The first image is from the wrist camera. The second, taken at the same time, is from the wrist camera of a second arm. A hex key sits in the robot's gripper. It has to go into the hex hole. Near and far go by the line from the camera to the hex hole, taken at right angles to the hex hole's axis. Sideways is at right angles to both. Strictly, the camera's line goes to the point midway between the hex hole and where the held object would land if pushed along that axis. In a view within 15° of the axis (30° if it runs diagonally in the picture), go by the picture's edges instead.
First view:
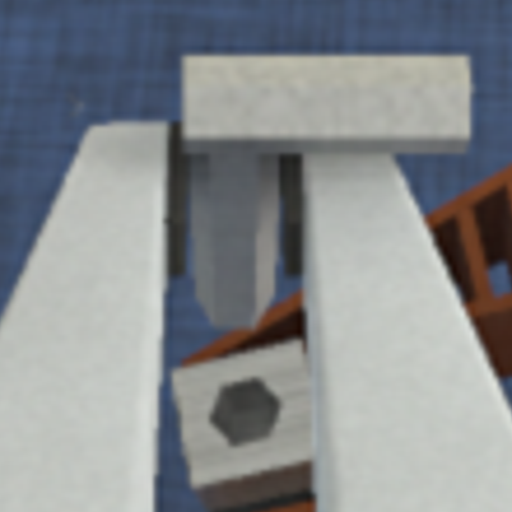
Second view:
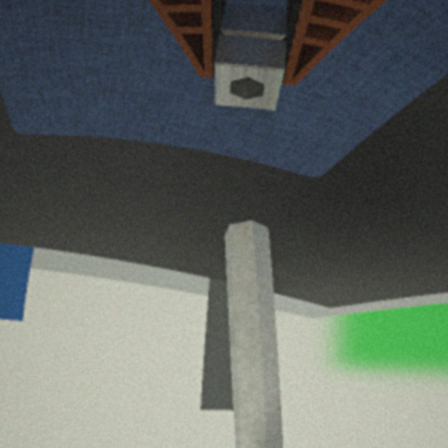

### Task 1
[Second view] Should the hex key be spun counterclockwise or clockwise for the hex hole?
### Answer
Counterclockwise
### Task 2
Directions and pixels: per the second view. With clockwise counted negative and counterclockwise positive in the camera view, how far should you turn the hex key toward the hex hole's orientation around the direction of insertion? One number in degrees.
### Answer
+11°
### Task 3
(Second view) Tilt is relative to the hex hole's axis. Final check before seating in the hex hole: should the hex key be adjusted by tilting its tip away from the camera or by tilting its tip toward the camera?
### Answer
It should be adjusted by tilting its tip 10° toward the camera.
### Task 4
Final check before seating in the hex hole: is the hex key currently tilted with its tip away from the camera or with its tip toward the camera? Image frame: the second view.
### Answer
It is tilted with its tip 10° away from the camera.
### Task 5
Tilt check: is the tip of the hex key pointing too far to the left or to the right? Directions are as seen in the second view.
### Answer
left
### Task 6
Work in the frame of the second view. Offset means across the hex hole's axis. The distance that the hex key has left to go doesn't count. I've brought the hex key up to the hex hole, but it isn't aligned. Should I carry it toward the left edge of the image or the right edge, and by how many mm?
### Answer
The left edge, 2.1 mm
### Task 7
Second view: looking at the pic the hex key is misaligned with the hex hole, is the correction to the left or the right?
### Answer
to the left
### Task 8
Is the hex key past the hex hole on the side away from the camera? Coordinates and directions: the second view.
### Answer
No
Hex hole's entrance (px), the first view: (245, 411)
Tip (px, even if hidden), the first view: (234, 296)
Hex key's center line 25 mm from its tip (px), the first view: (234, 205)
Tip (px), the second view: (246, 229)
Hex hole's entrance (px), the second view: (247, 88)
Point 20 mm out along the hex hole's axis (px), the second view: (238, 168)
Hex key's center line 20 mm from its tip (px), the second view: (253, 353)
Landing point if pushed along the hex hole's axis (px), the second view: (259, 74)
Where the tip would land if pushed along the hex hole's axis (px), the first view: (297, 418)
